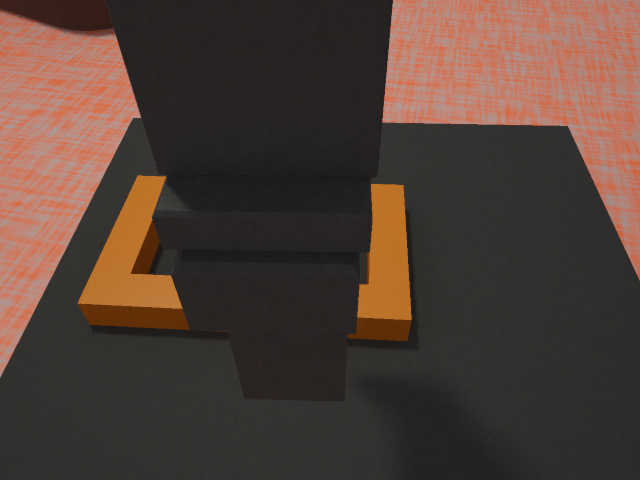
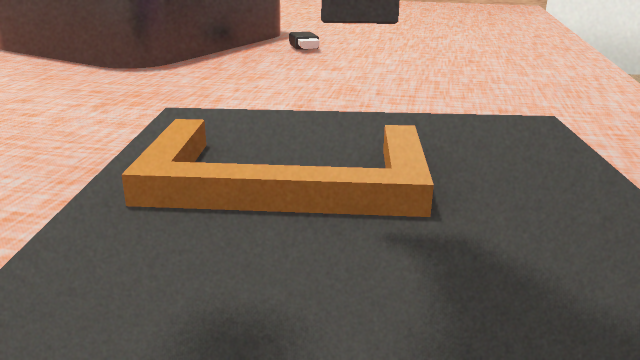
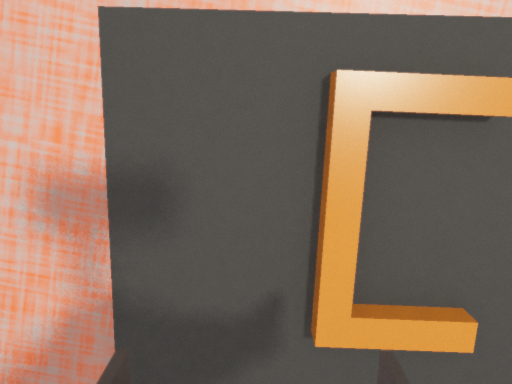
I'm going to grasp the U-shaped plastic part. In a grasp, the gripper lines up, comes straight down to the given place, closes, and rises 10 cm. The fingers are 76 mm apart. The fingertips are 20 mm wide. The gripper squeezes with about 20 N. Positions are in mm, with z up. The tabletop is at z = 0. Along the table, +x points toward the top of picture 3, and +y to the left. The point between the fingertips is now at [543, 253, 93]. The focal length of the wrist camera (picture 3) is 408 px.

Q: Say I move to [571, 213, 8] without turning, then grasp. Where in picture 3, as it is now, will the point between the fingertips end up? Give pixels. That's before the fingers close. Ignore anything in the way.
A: [335, 218]

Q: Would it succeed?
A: Yes.
